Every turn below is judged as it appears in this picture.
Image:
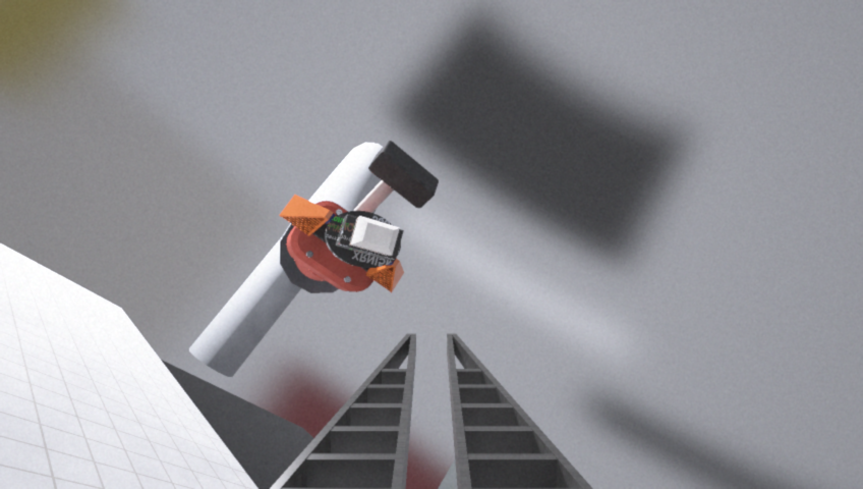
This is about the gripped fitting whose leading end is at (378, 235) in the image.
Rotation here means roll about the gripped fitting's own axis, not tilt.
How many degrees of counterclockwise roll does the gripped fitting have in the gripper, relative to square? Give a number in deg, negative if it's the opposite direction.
19

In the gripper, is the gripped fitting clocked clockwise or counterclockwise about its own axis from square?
Counterclockwise
